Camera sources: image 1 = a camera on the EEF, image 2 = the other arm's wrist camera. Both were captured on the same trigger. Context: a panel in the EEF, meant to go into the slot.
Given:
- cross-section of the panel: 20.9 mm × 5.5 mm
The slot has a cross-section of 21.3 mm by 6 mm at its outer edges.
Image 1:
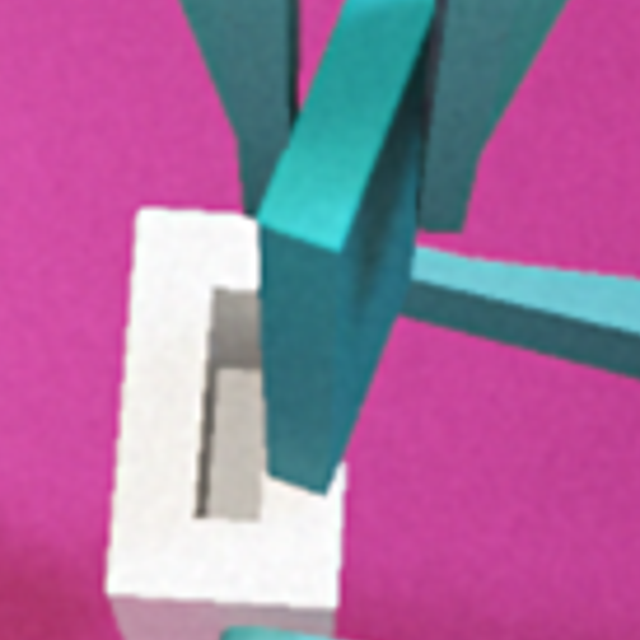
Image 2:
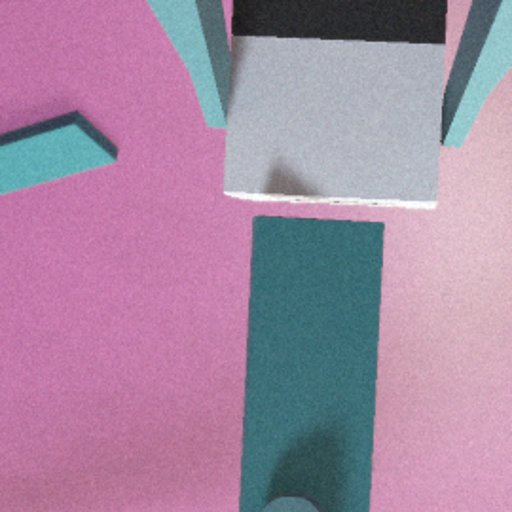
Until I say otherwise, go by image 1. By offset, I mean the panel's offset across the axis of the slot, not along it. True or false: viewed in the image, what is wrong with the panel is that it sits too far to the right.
True
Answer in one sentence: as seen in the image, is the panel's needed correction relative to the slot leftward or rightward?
Its needed correction is leftward.
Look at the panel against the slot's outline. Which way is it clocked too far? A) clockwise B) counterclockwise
A
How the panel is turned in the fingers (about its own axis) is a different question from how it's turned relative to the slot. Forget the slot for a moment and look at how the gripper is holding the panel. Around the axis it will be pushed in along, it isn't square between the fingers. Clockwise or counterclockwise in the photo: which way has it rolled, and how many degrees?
clockwise, 17 degrees
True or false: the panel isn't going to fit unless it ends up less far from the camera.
True
